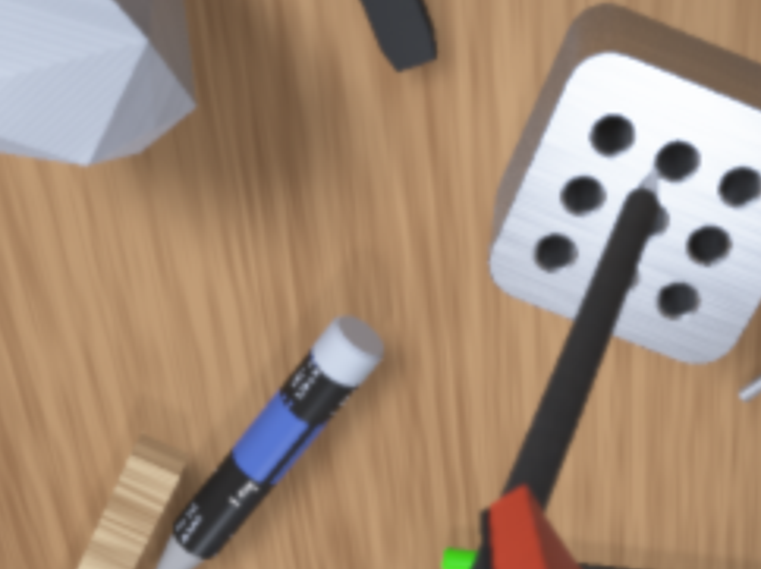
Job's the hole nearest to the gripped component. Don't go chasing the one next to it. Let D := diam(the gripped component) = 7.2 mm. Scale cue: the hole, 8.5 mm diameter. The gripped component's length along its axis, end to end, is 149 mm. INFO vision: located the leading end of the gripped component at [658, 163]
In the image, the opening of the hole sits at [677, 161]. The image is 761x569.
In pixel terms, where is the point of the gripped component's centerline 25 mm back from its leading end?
[632, 229]
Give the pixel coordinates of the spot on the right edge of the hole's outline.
[697, 157]
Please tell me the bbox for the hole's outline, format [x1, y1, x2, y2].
[656, 142, 697, 180]
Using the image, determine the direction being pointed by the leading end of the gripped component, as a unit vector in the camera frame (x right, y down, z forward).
[0.32, -0.63, 0.71]
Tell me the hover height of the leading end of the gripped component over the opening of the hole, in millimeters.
6.3
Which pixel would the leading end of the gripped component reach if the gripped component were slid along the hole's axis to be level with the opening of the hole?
[656, 151]
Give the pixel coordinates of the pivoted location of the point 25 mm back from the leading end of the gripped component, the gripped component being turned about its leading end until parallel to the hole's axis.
[665, 214]
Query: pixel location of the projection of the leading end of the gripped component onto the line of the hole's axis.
[679, 173]
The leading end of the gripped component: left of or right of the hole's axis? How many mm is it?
3.8 mm left
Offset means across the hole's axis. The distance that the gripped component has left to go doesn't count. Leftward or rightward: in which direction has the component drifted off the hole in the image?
Leftward
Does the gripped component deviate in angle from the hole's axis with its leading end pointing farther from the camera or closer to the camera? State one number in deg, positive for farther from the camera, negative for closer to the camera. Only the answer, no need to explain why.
-5
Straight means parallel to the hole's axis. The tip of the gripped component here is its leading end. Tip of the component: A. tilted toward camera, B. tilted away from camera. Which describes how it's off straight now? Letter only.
A
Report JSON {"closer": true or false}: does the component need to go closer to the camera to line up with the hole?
{"closer": false}
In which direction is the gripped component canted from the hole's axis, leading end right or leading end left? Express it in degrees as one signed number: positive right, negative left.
15
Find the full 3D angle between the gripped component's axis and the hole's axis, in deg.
16
